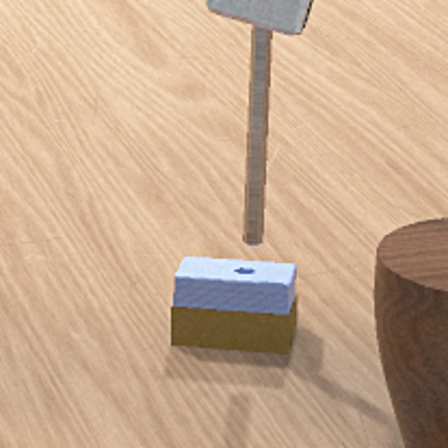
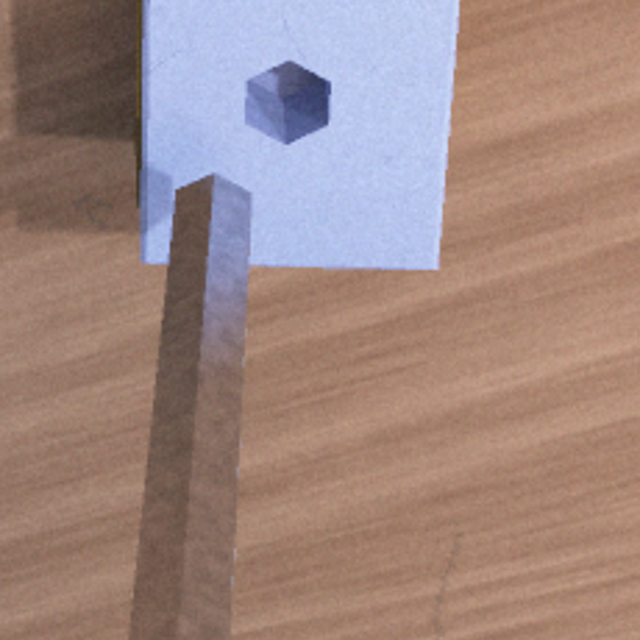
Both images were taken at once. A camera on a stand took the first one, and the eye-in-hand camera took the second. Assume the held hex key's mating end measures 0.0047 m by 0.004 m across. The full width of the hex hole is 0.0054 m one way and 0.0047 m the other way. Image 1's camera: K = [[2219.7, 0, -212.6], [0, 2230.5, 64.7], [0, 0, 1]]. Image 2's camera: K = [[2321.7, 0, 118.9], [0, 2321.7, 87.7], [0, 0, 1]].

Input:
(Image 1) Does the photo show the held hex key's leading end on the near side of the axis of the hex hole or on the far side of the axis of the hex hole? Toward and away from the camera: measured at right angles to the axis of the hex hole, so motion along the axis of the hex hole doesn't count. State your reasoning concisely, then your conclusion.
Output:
Image 1: tip at (252, 243), hex hole at (245, 270)
Image 2: tip at (213, 207), hex hole at (287, 102)
Let g be the gap along the axis, d the offset away from image 1's camera, and s the offset to the right in image 1
s ≈ 1.6 mm
In image 1 it looks 6.5 mm out along the axis: 0.96 g + 0.28 d = 6.5
In image 2 it looks -4.2 mm across the axis (right is positive): 1.0 d + 0.02 s = -4.2
Solving: g = 8.0 mm, d = -4.2 mm
Final answer: near side

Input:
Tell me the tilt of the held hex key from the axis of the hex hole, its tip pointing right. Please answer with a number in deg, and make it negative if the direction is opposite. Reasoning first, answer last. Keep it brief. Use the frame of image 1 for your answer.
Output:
Tip at (252, 243)
30 mm back along its center line: (258, 118)
If it were straight, that would be at (255, 116)
The difference has a component of 2.6 px right
At about 4.45 px/mm, that's 2.6 / 4.45 = 0.6 mm
Its tail end leans asin(0.6 / 30) = 1° that way, so its tip points left
Final answer: -1

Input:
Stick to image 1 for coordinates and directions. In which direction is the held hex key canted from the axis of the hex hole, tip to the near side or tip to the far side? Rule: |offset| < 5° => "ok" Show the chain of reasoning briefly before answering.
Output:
If it were straight, the held hex key would be seen about 74° from end-on
It's seen about 72° from end-on
Its tail end leans 74 - 72 = 2° to the near side, so its tip points to the far side
Final answer: ok

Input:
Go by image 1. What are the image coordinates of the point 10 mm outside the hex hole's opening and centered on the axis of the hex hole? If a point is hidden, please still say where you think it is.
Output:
(245, 229)

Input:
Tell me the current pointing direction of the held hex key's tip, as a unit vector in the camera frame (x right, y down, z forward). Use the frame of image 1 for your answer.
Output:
[0.01, 0.97, 0.24]

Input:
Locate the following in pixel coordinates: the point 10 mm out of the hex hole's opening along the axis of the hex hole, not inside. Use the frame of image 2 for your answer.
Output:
(292, 194)

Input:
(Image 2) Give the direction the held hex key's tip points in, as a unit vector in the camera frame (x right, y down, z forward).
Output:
[0.08, -0.49, 0.87]

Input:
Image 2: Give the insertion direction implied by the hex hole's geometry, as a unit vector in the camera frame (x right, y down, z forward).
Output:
[0.04, -0.47, 0.88]

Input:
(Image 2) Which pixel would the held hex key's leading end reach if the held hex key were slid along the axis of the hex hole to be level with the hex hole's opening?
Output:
(213, 133)

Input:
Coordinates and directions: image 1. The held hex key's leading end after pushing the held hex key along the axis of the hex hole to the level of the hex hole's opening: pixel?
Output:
(252, 276)
